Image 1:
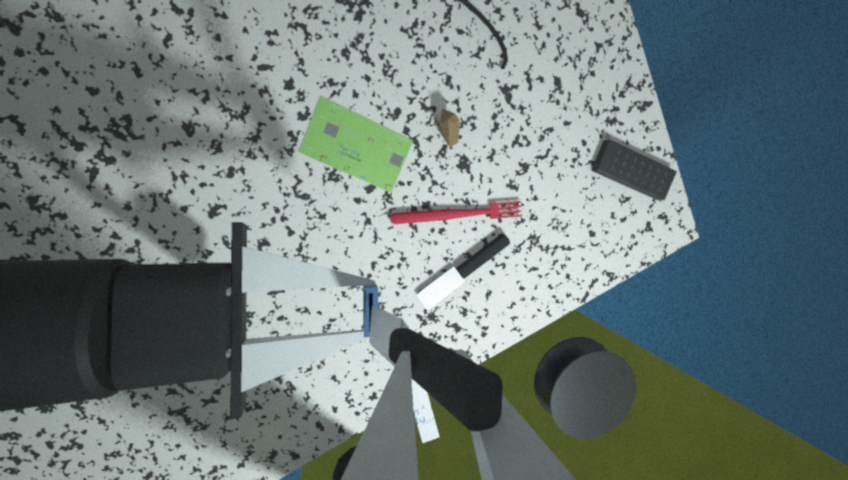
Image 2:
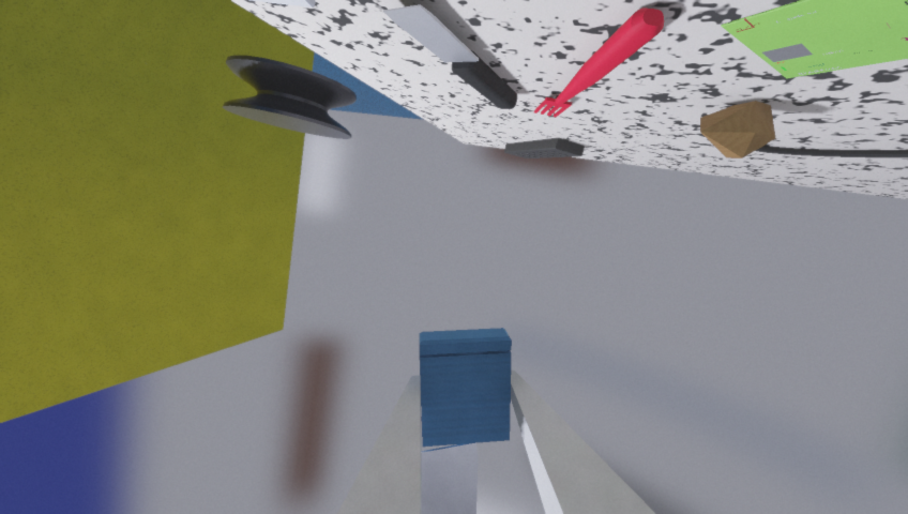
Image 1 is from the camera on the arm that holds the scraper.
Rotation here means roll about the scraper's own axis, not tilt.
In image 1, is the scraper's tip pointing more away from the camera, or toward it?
away
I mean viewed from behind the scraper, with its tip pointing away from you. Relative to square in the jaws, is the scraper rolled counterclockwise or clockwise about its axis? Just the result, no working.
clockwise
